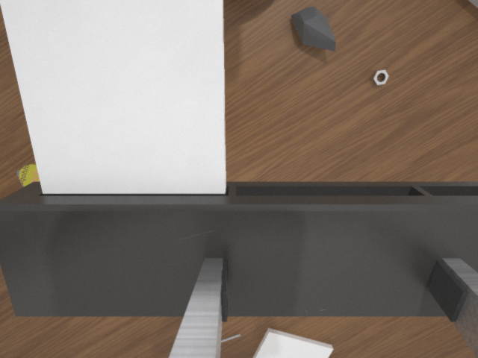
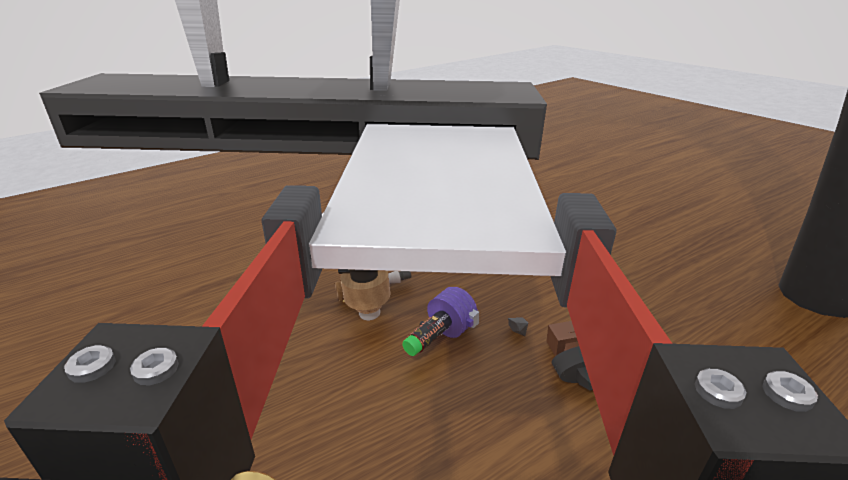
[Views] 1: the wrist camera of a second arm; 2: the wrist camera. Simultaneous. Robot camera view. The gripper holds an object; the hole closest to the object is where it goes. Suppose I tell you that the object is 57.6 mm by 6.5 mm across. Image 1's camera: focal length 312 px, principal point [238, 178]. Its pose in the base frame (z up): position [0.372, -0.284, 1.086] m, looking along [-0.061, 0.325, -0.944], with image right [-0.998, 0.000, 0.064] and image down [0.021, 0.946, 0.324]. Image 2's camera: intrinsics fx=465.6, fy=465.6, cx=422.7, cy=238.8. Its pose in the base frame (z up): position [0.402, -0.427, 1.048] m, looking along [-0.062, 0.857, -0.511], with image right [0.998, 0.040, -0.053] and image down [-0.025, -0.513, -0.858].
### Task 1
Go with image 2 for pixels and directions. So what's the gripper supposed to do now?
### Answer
It's lined up and straight, so guide it straight in.
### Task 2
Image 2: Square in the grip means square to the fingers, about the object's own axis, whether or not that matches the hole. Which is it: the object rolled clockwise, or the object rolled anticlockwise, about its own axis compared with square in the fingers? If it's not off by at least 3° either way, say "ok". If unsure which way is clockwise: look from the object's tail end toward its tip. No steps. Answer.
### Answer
ok
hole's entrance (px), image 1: [137, 190]
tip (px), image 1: [137, 190]
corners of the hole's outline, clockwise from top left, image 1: [38, 195], [53, 186], [228, 186], [228, 195]
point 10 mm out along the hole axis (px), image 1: [133, 161]
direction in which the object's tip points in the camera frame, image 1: [0.00, 0.94, 0.33]
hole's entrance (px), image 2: [439, 133]
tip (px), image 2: [439, 133]
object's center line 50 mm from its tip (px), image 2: [438, 185]
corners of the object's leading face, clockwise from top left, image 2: [367, 124], [513, 127], [511, 143], [367, 140]
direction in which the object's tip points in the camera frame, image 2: [0.04, -0.51, 0.86]
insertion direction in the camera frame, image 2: [0.04, -0.51, 0.86]
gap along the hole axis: 0.2 mm
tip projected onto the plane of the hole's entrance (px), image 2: [439, 133]
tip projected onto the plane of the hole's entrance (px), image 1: [137, 190]
